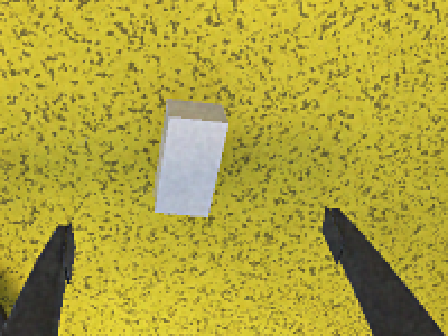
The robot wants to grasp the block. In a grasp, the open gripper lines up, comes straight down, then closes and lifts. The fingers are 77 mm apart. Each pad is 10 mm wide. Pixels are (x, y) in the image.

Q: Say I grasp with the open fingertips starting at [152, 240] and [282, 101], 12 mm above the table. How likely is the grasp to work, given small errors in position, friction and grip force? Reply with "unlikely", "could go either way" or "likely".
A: unlikely
